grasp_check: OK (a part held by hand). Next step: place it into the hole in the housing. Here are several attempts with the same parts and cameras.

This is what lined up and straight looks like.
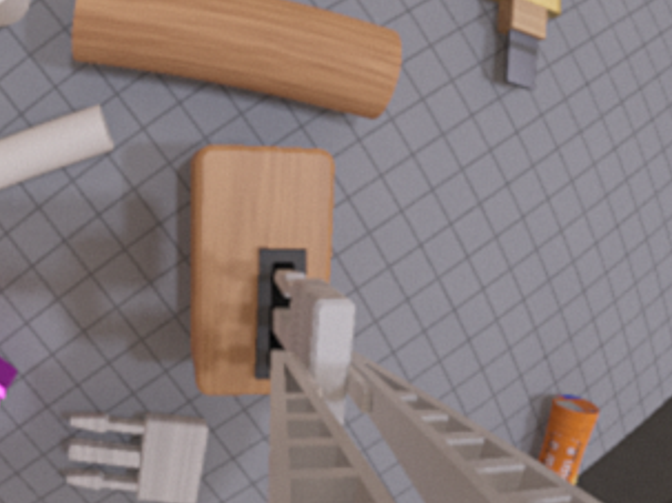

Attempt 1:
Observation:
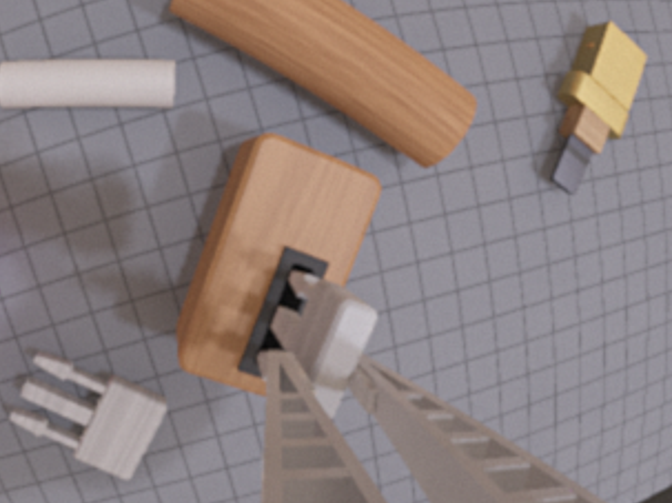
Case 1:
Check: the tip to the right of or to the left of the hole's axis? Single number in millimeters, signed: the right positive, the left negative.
-0.6
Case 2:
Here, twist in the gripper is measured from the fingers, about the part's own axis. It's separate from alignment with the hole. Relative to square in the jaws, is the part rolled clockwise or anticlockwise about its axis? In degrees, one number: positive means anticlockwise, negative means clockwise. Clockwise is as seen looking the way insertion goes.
-19
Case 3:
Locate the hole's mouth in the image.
[283, 317]
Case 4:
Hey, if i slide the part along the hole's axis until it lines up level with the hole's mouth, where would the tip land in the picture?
[281, 317]

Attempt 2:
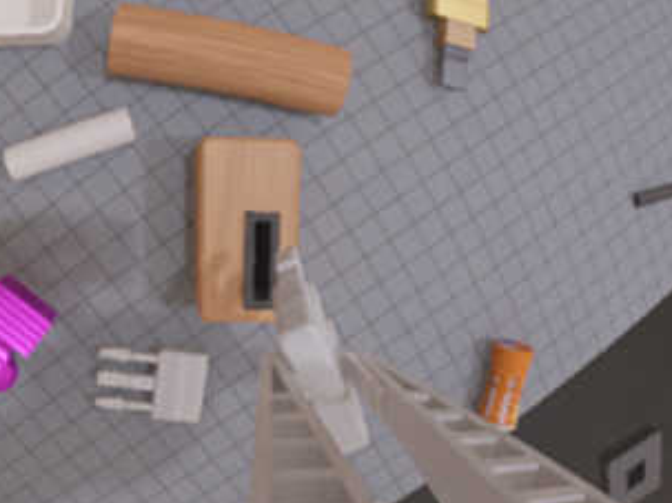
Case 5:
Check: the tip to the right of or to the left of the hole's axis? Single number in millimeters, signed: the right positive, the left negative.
1.0
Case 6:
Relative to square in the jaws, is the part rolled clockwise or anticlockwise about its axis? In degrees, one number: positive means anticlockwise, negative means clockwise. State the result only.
30
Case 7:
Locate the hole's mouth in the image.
[262, 261]
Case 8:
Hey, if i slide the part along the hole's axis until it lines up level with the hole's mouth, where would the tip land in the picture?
[265, 253]
